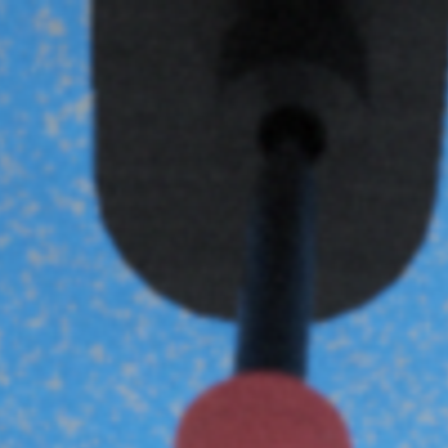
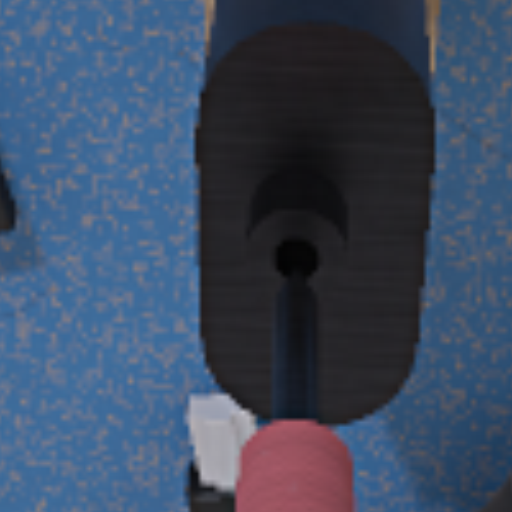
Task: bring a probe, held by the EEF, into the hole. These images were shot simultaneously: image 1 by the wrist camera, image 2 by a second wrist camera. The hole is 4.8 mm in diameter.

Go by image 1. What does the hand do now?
Move the probe 1 mm to the far side. Then push it straight in.
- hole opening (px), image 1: (291, 138)
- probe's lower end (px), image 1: (290, 139)
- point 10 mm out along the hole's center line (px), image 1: (288, 217)
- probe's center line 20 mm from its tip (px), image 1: (275, 307)
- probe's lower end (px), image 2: (296, 270)
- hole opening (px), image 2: (296, 259)
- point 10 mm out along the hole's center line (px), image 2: (293, 310)
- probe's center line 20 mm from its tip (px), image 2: (296, 377)
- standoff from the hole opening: 1 mm
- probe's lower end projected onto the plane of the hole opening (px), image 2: (296, 264)
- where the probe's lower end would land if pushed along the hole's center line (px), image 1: (290, 130)
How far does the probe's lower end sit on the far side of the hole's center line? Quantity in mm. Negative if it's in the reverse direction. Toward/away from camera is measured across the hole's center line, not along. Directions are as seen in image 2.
1
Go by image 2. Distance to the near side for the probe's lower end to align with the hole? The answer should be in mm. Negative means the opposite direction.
1
